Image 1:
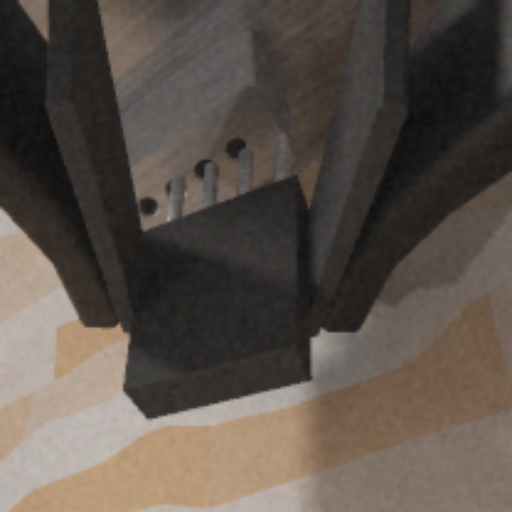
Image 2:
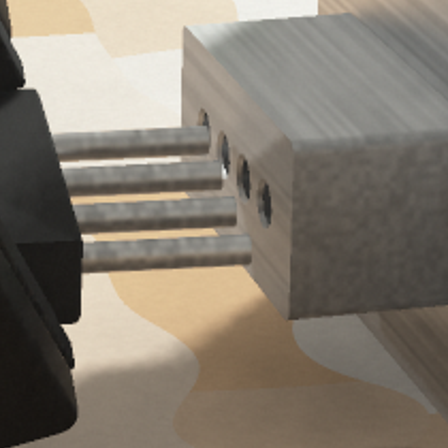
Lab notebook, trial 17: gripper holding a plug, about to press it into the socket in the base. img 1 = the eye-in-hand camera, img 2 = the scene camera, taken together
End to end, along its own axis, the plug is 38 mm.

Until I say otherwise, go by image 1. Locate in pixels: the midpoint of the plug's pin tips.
(228,161)
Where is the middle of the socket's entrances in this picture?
(191,180)
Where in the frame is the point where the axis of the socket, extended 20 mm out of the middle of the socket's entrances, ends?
(192,281)
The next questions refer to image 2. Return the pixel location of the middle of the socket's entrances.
(233,166)
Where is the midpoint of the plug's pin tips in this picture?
(227,193)
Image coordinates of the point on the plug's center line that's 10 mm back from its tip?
(78,200)
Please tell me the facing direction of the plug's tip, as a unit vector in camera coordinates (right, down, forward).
[0.99, -0.06, 0.08]
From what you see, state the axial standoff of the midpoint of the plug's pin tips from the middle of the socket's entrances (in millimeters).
2.3 mm
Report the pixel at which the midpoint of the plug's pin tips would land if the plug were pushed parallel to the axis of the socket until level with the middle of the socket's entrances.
(260,190)
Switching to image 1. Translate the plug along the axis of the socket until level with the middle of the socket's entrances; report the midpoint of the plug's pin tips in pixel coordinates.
(228,151)
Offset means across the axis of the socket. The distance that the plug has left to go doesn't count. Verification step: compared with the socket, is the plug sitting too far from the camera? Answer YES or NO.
NO
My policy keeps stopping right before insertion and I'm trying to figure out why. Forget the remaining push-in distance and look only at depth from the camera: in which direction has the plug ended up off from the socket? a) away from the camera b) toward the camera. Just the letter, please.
b
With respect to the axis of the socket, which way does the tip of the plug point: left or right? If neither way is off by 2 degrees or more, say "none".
right
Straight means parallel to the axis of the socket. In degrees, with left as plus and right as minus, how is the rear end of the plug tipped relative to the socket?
+4°
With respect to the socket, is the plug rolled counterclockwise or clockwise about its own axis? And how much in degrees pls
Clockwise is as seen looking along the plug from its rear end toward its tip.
clockwise, 9 degrees
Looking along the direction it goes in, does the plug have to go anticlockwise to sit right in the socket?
Yes
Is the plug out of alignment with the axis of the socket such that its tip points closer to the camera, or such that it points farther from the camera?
closer
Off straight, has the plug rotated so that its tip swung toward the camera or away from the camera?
Toward the camera
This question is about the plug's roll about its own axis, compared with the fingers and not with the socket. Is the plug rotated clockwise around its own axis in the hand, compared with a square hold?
no
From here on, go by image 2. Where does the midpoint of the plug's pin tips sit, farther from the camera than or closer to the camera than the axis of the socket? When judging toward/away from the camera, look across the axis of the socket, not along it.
closer
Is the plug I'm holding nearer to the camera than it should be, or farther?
It's nearer than it should be.
